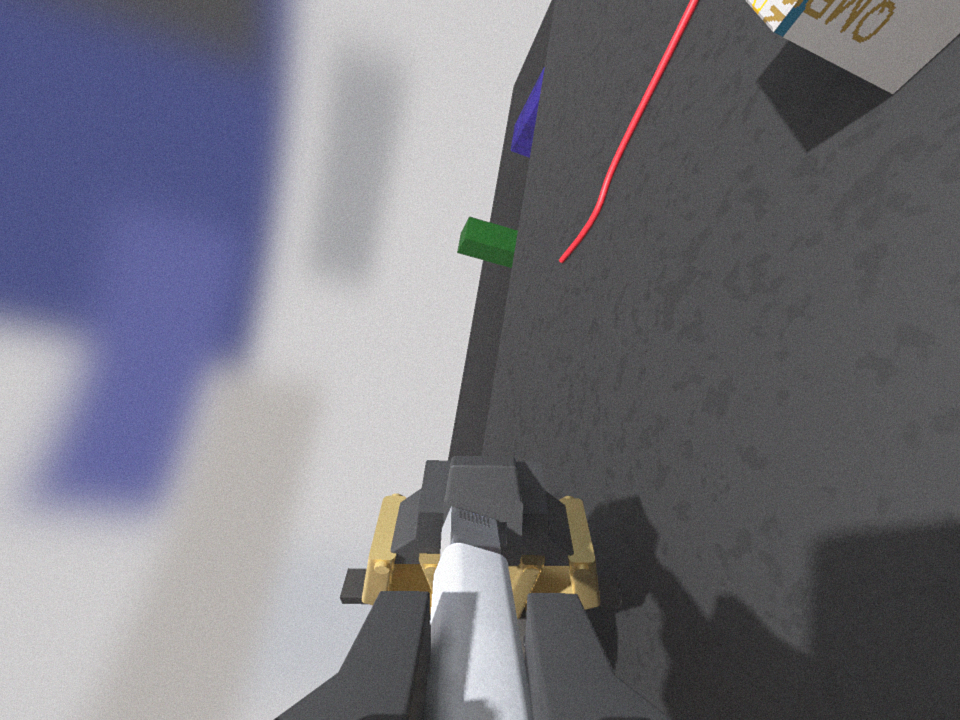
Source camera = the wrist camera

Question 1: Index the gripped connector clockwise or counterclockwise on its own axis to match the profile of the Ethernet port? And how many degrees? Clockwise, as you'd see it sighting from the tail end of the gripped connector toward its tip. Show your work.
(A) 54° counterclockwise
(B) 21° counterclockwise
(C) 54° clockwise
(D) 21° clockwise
Across its tip, its midline runs from [446, 517] to [491, 530]
Matched to the Ethernet port, that would run from [445, 524] to [492, 523]
So it's rolled about 21° clockwise
Answer: B

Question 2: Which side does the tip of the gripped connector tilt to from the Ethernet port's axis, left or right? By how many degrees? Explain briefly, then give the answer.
Tip at [469, 523]
30 mm back along its center line: [474, 634]
If it were straight, that would be at [462, 634]
The difference has a component of 11.9 px right
At about 5.85 px/mm, that's 11.9 / 5.85 = 2.0 mm
Its tail end leans asin(2.0 / 30) = 4° that way, so its tip points left
Answer: Left, 4°

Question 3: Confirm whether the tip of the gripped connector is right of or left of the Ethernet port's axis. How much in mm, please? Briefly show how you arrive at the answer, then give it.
Tip at [469, 523], Ethernet port at [482, 533]
Gap along the axis ≈ 0.6 mm
Pushed straight in, it lands at [469, 522]
Its miss has a component of 14.0 px left
Scale that way ≈ 4.06 px/mm
Offset = 14.0 / 4.06 = 3.4 mm
Answer: Left, 3.4 mm

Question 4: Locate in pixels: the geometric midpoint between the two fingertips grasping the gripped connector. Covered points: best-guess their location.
[478, 639]

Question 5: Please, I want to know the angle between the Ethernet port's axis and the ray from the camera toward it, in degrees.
37°

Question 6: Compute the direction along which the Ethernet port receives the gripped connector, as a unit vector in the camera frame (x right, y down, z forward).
[0.00, -0.23, 0.97]

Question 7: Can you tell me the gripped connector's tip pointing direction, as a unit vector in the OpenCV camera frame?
[-0.07, -0.23, 0.97]

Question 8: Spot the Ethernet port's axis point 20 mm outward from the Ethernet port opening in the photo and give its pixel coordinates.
[482, 599]

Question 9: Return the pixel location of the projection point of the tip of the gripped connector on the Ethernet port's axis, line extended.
[482, 535]

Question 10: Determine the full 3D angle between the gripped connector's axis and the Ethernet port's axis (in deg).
4°
